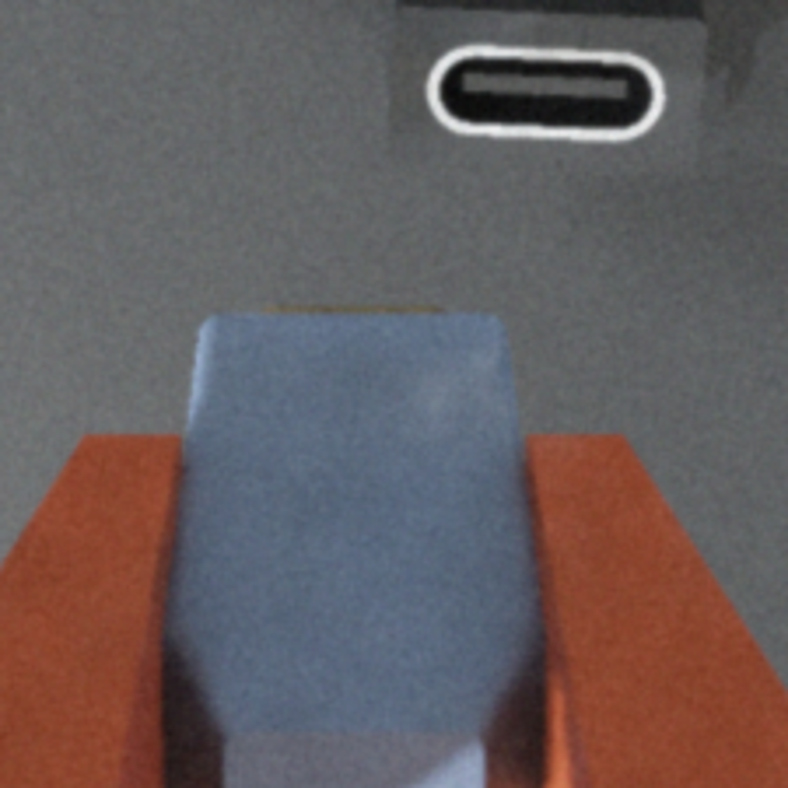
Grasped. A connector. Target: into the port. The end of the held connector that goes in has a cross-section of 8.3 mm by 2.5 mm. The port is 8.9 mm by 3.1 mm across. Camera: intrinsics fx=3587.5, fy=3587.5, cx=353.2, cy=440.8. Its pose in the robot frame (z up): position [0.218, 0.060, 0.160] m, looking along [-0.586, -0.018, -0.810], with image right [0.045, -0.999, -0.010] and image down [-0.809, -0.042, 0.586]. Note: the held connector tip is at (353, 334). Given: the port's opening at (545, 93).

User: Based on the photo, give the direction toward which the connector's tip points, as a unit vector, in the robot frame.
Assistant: [-0.28, 0.00, -0.96]

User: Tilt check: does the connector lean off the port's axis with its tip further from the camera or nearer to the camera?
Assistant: further

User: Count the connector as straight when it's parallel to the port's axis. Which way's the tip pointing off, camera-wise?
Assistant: Away from the camera.

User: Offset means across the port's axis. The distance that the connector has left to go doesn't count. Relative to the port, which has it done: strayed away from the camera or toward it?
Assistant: away

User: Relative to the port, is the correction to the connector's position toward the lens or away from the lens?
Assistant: Toward the lens

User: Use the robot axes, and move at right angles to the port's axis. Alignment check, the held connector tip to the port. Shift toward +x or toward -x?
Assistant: +x

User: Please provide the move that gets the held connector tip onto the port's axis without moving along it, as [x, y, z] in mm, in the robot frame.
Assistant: [6.1, -7.5, -0.9]

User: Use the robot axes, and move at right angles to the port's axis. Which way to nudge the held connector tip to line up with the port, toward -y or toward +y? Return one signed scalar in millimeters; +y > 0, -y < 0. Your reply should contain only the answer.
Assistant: -7.5

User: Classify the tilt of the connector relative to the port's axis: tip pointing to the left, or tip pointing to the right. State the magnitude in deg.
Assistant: left, 1 deg

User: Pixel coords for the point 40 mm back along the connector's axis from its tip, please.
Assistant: (353, 771)

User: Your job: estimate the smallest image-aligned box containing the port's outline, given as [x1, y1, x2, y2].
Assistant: [437, 54, 654, 130]

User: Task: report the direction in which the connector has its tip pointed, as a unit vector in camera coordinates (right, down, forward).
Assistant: [0.00, -0.34, 0.94]

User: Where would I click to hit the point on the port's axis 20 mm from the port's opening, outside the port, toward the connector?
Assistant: (570, 305)

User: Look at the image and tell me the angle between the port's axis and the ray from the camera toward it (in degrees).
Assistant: 22 deg

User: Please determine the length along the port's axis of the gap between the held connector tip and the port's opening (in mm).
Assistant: 10.6 mm

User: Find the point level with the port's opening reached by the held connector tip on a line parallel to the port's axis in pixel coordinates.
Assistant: (354, 221)
